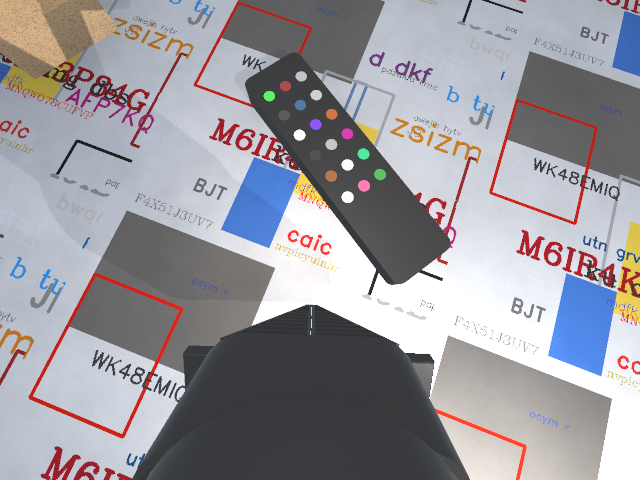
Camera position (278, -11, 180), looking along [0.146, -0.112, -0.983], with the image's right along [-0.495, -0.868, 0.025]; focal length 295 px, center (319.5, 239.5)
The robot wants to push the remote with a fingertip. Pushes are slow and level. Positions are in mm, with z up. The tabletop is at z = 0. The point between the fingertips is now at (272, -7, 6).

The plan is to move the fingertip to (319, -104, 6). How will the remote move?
It slides, and turns counterclockwise by about 40° (seen from above).
